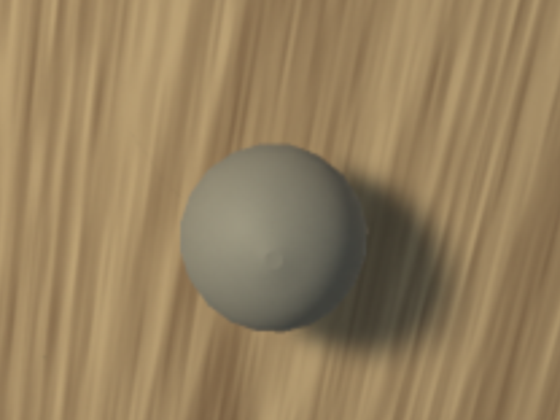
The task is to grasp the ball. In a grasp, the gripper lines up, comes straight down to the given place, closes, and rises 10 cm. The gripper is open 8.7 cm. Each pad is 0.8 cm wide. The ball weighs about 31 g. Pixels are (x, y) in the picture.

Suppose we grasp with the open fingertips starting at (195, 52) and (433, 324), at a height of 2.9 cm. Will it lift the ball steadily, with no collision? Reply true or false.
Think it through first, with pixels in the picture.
Way in: clear.
The fingers overlap it by 1.3 cm from their tips.
They meet a corner or a slope.
That's too steep for friction to hold.
Answer: false
